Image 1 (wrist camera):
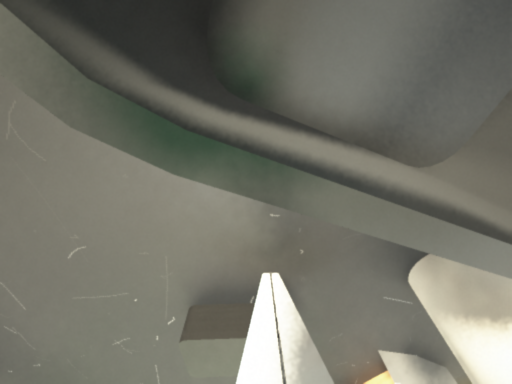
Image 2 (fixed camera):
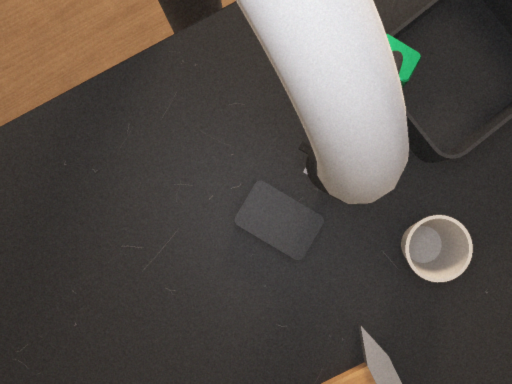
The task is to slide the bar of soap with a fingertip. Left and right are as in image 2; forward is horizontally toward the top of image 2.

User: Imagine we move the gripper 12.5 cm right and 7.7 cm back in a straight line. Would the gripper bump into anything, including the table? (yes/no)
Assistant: yes
